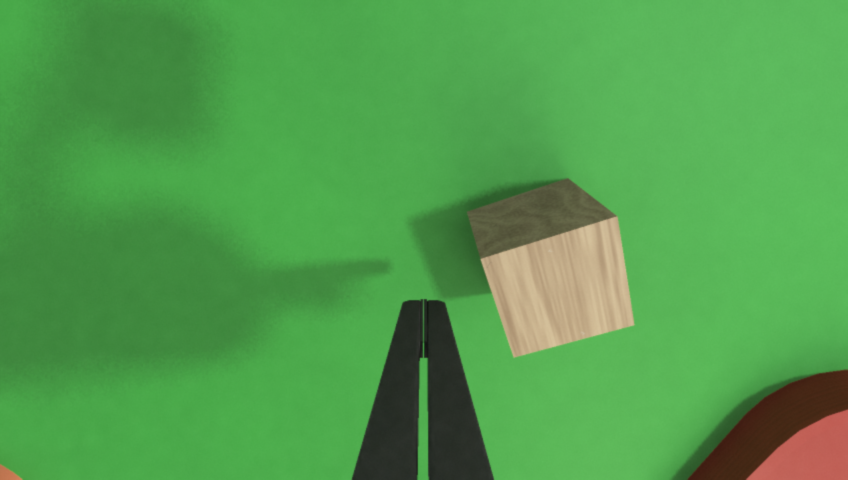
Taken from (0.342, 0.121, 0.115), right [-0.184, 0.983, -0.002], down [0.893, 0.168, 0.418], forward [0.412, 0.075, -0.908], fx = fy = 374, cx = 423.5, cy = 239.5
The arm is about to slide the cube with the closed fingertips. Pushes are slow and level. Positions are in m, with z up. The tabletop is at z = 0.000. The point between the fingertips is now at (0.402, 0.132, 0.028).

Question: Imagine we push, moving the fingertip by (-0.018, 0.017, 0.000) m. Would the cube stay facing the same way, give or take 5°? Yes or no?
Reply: No

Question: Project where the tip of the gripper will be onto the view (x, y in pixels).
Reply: (498, 260)

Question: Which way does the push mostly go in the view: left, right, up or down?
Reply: right

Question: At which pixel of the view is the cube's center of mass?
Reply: (542, 262)

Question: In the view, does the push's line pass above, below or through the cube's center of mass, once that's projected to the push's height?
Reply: Above it

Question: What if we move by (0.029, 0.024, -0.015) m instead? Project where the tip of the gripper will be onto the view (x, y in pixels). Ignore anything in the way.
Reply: (476, 358)

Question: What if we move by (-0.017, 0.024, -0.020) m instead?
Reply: (507, 238)

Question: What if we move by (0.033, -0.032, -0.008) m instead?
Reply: (310, 358)

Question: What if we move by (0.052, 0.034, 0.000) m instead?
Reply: (492, 445)
